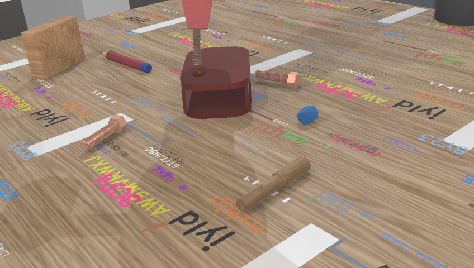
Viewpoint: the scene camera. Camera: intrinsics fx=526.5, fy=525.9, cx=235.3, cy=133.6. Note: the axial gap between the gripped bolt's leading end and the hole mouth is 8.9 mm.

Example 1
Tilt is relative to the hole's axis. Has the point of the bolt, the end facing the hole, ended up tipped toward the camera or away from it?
Toward the camera
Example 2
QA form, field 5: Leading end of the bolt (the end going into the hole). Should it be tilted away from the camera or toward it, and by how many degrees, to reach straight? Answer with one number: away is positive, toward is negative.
15.0°
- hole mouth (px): (198, 74)
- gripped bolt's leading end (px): (197, 64)
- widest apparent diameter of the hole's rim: 11 px
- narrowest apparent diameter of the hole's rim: 4 px
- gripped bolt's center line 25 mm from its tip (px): (196, 33)
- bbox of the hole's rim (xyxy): [192, 72, 204, 76]
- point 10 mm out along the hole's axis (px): (197, 62)
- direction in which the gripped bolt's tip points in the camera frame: [0.00, 0.98, 0.21]
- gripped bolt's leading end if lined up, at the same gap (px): (197, 64)
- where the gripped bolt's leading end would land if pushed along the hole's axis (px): (198, 74)
